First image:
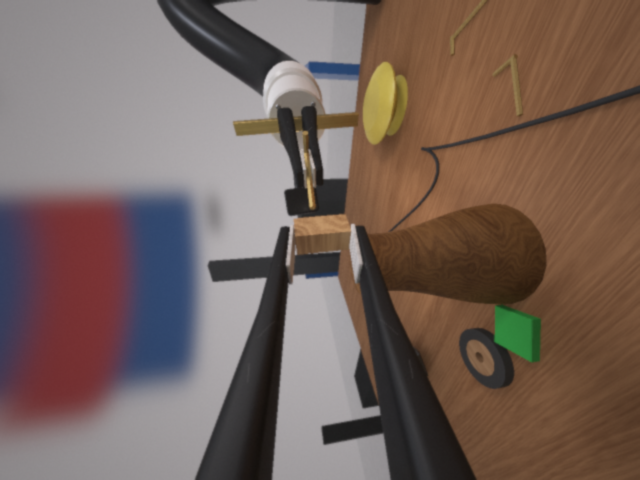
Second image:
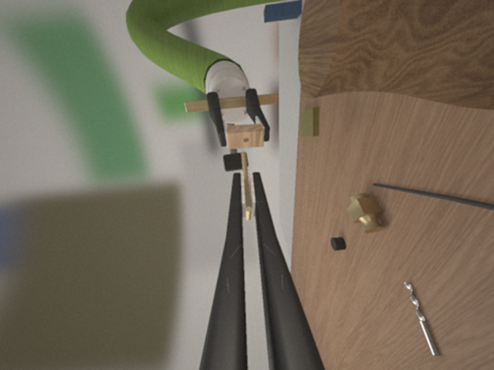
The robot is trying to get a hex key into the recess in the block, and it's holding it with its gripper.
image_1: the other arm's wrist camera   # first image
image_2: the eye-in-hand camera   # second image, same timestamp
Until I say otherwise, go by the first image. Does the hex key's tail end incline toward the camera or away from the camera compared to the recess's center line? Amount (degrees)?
Toward, 20 degrees
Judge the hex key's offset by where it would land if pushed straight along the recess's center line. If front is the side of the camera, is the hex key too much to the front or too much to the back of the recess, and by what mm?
Too much to the front, 4.8 mm.
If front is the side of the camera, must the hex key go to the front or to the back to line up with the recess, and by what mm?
To the back, 4.8 mm.
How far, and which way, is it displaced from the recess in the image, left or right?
2.1 mm left
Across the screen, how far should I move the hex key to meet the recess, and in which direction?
2.1 mm to the right
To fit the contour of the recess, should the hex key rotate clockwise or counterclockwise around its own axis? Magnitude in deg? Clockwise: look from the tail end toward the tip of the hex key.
Can't tell exactly from this view: somewhere between 14 degrees clockwise and 32 degrees counterclockwise. A closer look or another angle would help.
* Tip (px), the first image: x=312, y=208
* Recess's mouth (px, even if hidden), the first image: x=319, y=226
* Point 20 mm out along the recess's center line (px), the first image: x=315, y=207
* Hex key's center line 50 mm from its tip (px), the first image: x=306, y=152
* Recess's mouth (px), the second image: x=245, y=139
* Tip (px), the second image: x=243, y=152
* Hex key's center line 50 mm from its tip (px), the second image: x=249, y=211
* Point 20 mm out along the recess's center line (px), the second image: x=247, y=152
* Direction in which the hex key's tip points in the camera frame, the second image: [-0.08, -0.88, 0.47]
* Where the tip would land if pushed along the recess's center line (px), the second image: x=242, y=144
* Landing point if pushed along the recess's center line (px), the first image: x=315, y=220
